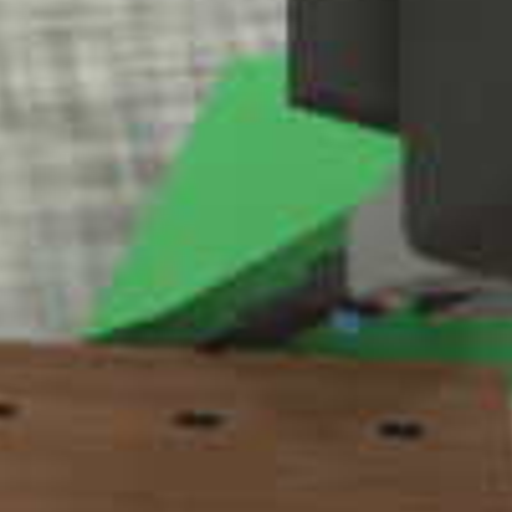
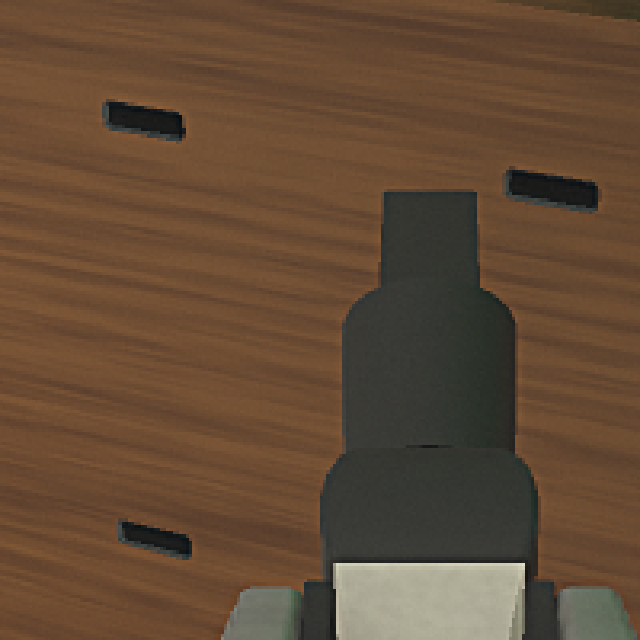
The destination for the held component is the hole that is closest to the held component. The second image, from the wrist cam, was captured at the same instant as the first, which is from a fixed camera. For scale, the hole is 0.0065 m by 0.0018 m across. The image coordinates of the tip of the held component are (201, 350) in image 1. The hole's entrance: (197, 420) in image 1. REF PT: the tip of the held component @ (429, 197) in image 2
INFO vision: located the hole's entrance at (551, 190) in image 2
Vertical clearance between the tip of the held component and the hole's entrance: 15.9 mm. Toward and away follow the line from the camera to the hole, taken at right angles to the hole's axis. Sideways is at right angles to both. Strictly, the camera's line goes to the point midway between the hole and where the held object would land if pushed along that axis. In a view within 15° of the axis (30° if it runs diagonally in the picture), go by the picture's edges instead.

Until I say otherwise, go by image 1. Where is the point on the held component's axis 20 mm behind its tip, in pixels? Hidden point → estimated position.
(281, 315)
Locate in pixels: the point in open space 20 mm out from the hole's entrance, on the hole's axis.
(226, 361)
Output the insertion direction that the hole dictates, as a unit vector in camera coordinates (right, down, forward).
[-0.04, 0.46, 0.89]
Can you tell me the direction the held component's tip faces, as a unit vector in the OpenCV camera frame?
[-0.42, 0.25, 0.87]
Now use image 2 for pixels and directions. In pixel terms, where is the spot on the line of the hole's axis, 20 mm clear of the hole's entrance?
(442, 285)
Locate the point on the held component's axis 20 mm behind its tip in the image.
(429, 374)
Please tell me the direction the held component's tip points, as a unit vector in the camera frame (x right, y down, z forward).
[0.00, -0.56, 0.83]
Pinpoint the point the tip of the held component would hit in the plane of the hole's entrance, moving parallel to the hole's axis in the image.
(517, 130)
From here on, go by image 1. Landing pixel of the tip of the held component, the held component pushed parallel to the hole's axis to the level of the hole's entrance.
(179, 397)
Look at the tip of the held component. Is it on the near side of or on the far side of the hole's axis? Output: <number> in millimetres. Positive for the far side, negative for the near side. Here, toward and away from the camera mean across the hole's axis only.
2
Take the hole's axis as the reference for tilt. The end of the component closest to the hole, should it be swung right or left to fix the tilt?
It should be swung right.
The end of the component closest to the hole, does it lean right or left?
It leans left.
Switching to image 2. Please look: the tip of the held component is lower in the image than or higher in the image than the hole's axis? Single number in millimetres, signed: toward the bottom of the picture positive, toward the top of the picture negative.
-4
